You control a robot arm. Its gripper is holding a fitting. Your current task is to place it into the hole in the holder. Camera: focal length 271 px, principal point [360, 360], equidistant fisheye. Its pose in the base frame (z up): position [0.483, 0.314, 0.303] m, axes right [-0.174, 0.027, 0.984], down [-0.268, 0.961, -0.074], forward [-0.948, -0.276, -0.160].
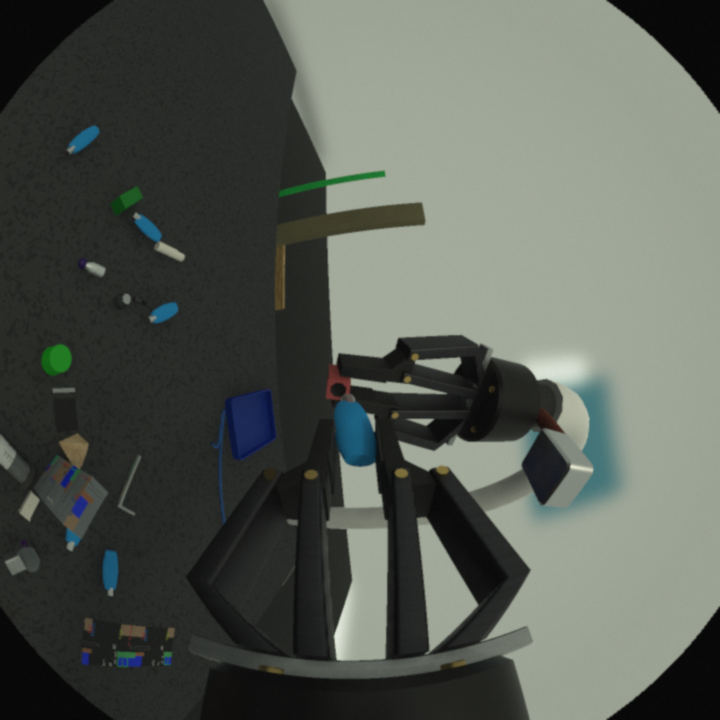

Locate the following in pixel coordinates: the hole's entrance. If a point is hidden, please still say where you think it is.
[338, 389]

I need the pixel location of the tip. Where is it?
[347, 399]

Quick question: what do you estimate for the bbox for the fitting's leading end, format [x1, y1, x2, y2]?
[340, 393, 354, 405]

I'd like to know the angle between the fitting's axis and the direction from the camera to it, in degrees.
30

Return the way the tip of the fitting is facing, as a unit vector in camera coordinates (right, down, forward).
[-0.14, -0.36, 0.92]

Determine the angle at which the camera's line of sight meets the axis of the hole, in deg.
27

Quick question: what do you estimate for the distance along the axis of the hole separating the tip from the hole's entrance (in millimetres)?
0

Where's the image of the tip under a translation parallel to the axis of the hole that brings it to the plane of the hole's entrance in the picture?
[347, 399]

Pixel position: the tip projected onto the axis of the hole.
[338, 390]

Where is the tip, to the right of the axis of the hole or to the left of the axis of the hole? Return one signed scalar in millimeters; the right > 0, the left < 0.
+5

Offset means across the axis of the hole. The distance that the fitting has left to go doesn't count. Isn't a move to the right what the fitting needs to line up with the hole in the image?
No

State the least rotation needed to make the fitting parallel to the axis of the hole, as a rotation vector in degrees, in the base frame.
[-2, 3, 0]

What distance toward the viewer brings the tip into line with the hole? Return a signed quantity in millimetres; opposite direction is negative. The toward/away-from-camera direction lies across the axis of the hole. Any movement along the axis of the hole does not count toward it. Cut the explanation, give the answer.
+7

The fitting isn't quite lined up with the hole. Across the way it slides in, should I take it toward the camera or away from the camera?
toward

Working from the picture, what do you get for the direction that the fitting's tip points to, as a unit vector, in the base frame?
[-0.76, -0.60, -0.26]

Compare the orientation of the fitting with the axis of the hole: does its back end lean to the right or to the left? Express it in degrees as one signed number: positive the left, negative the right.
-3

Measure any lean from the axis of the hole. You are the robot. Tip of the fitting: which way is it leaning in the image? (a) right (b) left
b
